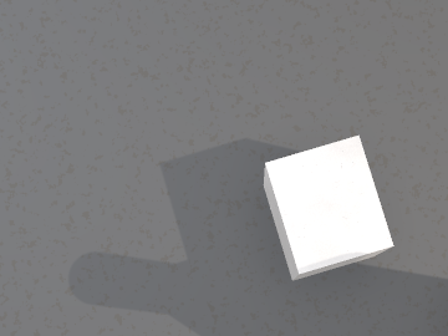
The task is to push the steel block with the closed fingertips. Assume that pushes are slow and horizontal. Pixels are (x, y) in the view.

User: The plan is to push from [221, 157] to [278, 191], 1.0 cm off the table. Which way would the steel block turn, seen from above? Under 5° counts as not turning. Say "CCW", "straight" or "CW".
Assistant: straight
